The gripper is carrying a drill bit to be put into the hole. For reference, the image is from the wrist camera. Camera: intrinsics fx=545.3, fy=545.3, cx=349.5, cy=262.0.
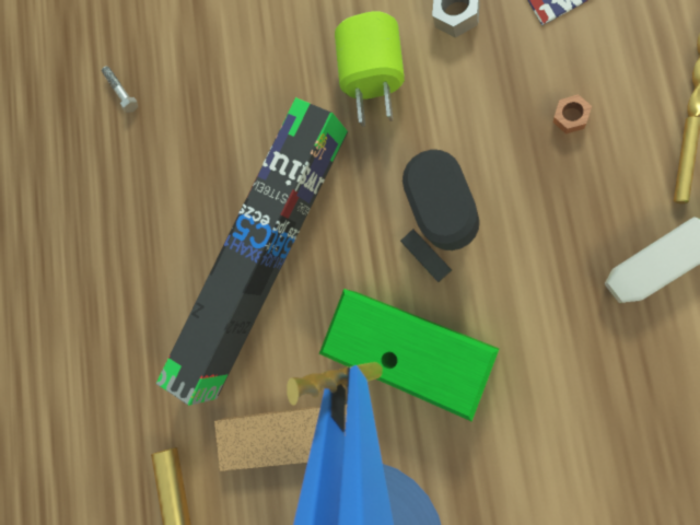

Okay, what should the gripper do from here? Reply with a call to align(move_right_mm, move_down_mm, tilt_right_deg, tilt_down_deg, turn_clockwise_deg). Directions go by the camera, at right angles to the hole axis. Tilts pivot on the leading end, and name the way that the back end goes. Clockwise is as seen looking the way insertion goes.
align(-3.4, -1.1, -1, 1, 0)
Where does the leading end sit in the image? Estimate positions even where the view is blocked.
(374,370)
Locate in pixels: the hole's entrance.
(389,360)
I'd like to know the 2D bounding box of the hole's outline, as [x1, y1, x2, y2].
[381, 351, 397, 368]
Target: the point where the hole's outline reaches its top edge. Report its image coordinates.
(389,351)
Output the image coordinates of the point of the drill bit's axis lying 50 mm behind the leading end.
(330,381)
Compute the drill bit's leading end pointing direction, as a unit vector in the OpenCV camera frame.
[0.26, 0.14, 0.96]
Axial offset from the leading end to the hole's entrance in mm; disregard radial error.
Unclear when looking along the axis: probably 21 to 44 mm. A look from the side would help.
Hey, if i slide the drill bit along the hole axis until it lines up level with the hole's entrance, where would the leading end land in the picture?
(397,363)
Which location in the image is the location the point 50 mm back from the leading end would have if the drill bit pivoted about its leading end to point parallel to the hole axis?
(326,385)
